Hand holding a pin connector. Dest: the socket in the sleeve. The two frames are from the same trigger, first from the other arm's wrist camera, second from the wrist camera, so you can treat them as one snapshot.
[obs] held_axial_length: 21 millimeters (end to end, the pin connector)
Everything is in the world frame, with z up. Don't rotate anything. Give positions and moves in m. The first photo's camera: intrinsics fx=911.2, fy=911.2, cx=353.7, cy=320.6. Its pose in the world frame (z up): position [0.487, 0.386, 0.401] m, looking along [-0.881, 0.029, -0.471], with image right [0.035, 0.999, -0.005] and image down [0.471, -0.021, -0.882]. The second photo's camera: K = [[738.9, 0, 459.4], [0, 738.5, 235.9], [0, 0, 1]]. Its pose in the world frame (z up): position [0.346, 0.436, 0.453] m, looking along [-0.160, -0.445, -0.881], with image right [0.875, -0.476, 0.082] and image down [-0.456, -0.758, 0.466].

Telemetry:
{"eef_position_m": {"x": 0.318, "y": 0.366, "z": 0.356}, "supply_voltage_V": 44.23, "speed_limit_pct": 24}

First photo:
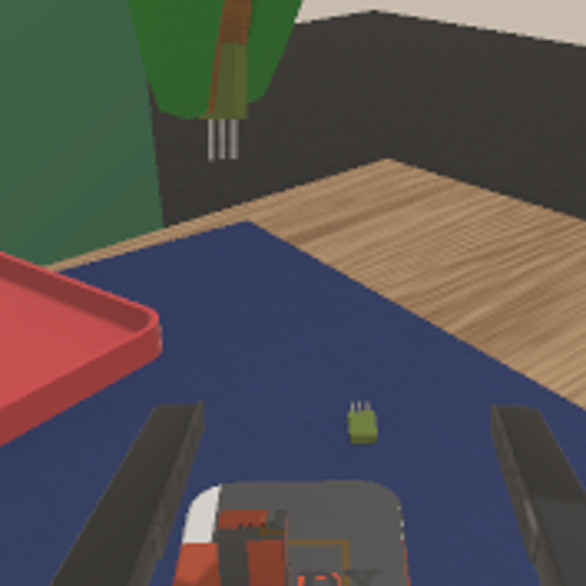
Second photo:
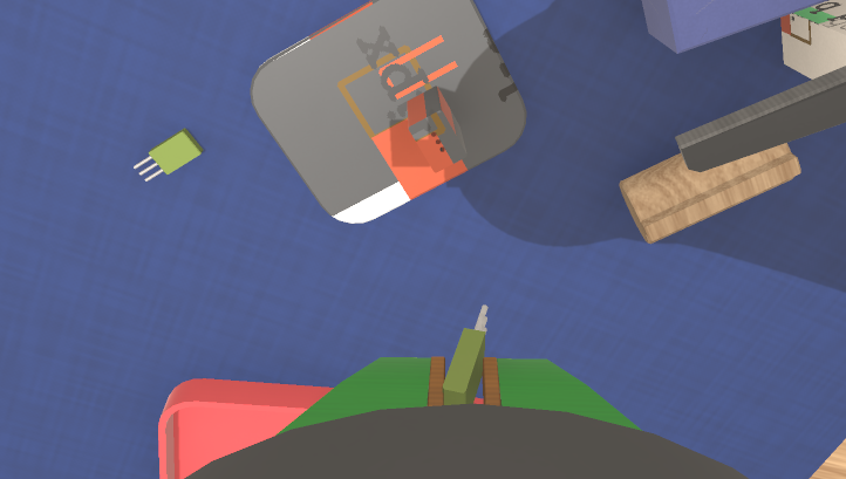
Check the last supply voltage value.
44.23 V
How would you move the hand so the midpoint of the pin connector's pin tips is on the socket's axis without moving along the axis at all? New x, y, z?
{"x": 0.315, "y": 0.366, "z": 0.356}
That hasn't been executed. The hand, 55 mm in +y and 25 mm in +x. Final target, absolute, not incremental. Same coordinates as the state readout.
{"x": 0.343, "y": 0.421, "z": 0.356}
